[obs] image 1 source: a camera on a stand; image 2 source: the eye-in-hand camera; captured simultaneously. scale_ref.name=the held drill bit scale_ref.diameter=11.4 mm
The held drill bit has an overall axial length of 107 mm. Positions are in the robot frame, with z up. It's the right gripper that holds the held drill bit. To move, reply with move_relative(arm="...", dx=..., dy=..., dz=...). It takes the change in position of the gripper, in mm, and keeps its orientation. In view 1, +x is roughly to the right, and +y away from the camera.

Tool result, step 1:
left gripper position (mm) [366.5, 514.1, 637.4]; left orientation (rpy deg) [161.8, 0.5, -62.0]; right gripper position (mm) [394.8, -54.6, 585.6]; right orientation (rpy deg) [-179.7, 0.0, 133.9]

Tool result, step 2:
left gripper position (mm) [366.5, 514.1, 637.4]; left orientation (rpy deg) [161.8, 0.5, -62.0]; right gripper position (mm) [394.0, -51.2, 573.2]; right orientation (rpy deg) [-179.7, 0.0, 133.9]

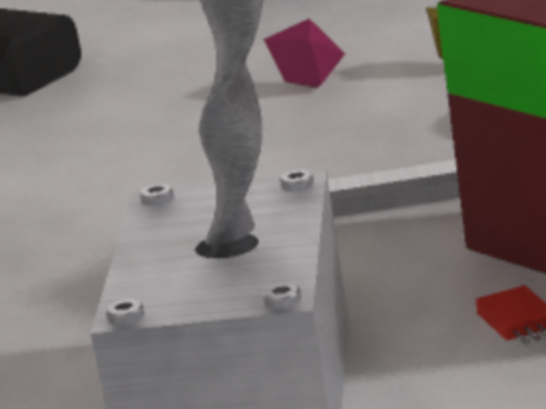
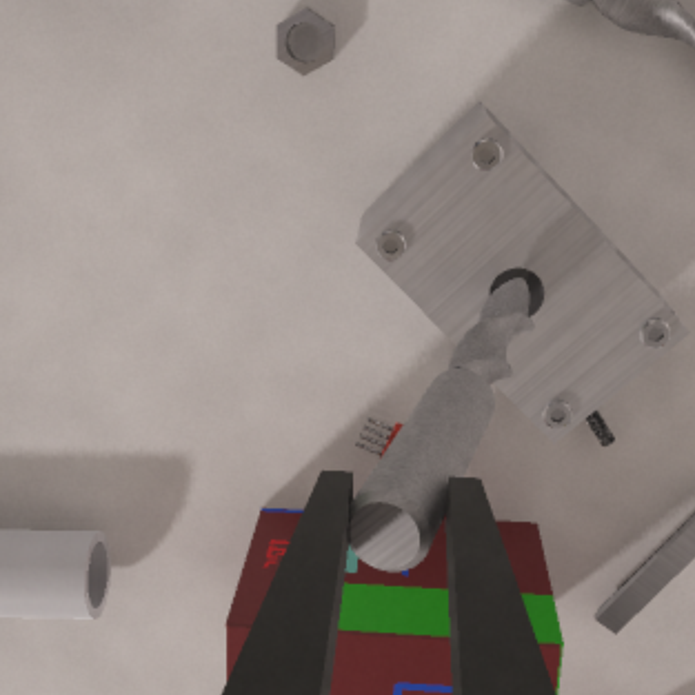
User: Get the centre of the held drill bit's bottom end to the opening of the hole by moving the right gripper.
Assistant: move_relative(arm="right", dx=-0.8, dy=-0.9, dz=-2.0)
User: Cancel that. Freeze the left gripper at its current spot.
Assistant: move_relative(arm="left", dx=0.0, dy=0.0, dz=0.0)
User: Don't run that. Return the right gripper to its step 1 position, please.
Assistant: move_relative(arm="right", dx=0.8, dy=-3.4, dz=12.4)
